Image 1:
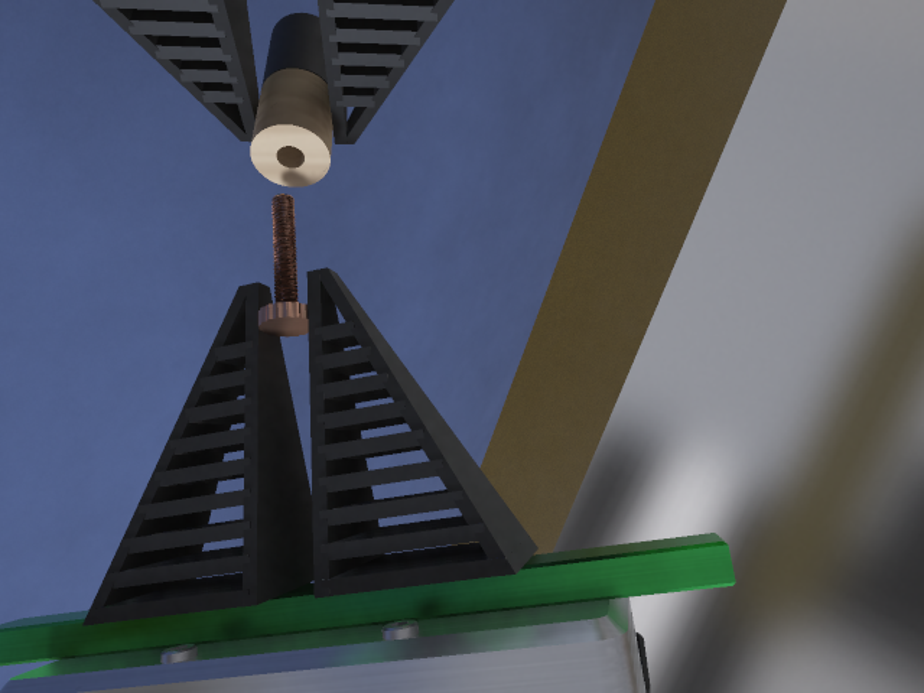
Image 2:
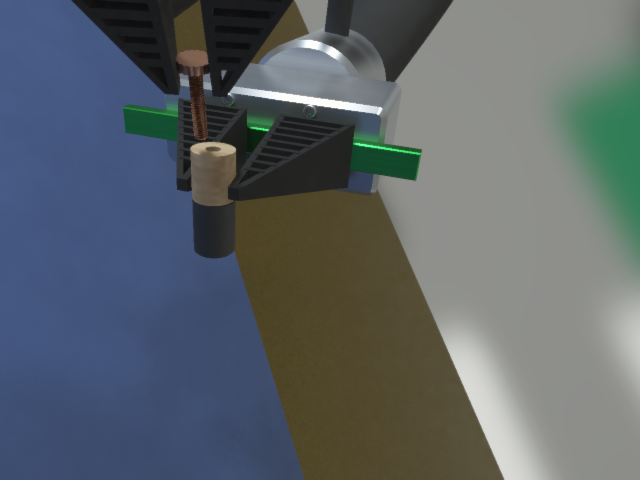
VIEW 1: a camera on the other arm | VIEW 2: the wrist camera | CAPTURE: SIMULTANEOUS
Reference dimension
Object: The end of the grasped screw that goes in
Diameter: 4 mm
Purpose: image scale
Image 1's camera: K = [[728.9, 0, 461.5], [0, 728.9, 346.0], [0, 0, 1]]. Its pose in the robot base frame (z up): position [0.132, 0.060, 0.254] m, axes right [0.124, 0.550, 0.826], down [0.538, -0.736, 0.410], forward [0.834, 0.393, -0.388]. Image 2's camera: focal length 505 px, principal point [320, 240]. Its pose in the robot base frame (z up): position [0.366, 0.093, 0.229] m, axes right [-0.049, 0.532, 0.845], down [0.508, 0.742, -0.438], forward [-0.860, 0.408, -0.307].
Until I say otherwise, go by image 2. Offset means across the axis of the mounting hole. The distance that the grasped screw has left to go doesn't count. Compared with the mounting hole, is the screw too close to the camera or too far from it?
Too close
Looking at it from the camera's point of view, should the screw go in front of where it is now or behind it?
behind
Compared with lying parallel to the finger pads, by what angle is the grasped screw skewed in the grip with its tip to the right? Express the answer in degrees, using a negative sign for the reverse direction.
0
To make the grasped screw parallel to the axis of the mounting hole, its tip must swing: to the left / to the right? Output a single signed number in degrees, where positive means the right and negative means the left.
-3
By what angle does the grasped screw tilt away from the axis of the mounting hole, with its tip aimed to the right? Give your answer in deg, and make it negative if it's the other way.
3
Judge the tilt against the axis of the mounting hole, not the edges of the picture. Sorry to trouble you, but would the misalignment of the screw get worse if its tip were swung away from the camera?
Yes
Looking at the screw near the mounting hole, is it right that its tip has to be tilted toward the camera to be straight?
Yes
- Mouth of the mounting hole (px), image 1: [290, 157]
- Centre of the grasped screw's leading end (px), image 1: [283, 199]
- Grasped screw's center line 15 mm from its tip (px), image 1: [285, 275]
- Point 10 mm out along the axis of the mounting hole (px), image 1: [285, 196]
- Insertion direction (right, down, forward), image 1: [-0.05, -0.81, 0.59]
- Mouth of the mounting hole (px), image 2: [213, 149]
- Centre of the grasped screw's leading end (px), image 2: [201, 136]
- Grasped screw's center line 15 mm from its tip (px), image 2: [196, 90]
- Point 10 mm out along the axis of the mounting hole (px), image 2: [212, 117]
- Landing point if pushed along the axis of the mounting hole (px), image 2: [201, 153]
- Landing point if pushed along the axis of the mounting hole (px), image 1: [285, 179]
